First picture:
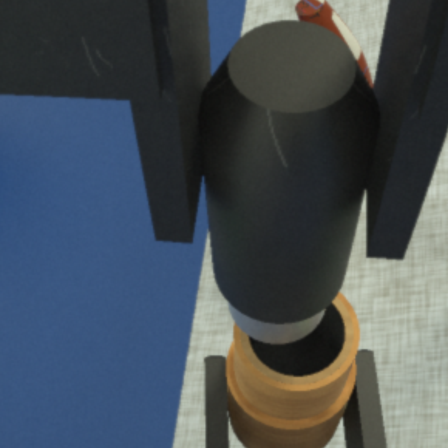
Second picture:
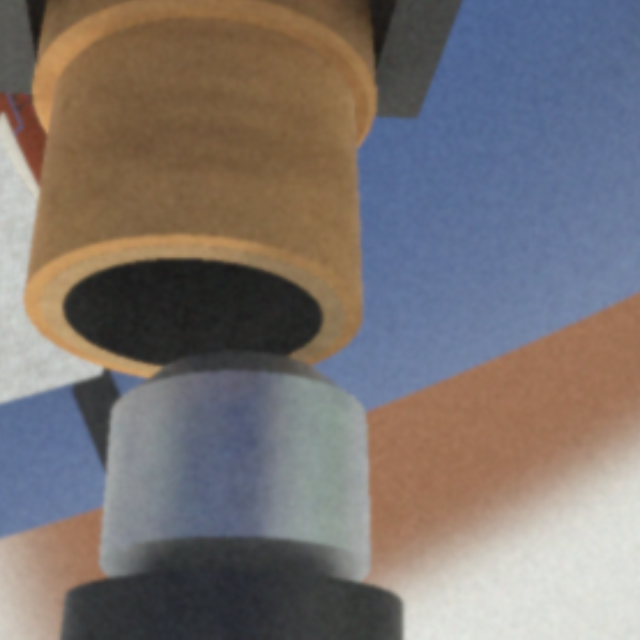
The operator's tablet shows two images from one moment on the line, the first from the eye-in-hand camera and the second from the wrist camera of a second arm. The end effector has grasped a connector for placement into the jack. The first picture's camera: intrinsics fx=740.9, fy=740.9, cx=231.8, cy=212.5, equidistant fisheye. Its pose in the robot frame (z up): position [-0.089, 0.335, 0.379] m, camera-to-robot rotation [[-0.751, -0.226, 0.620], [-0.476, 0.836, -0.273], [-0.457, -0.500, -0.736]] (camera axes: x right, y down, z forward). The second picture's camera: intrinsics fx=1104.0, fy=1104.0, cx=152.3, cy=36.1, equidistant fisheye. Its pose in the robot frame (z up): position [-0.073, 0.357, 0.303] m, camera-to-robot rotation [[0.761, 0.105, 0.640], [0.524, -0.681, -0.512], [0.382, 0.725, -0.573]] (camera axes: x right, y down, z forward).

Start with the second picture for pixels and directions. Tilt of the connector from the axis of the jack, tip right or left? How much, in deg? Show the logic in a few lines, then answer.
Tip at (239, 388)
10 mm back along its center line: (235, 543)
If it were straight, that would be at (233, 544)
The difference has a component of 2.0 px right
At about 17.46 px/mm, that's 2.0 / 17.46 = 0.1 mm
Its back end leans asin(0.1 / 10) = 1° that way, so its tip points left
Final answer: 1 degree left
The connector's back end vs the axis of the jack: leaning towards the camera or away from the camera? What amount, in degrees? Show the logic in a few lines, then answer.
If it were straight, the connector would be seen about 68° from end-on
It's seen about 66° from end-on
Its back end leans 68 - 66 = 2° towards the camera, so its tip points away from the camera
Final answer: 2 degrees towards
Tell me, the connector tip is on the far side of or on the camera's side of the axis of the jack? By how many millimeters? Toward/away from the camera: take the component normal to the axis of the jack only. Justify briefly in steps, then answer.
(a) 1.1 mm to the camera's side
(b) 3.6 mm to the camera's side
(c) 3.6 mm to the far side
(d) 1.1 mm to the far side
The second picture: tip at (239, 388), jack at (192, 318)
The first picture: tip at (276, 304), jack at (296, 331)
Let g be the gap along the axis, d the offset away from the second picture's camera, and s the offset to the right in the second picture
s ≈ 3.0 mm
In the second picture it looks 4.1 mm out along the axis: 0.9 g + 0.43 d - 0.01 s = 4.1
In the first picture it looks 3.7 mm out along the axis: 0.42 g + 0.88 d - 0.22 s = 3.7
Solving: g = 2.9 mm, d = 3.6 mm
Final answer: c
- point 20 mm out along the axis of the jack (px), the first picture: (306, 270)
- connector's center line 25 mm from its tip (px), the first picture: (282, 222)
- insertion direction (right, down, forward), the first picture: [0.01, 0.55, 0.83]
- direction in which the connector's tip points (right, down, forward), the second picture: [0.06, -0.75, 0.66]
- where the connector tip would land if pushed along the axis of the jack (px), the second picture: (241, 345)
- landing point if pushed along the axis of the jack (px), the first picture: (275, 312)
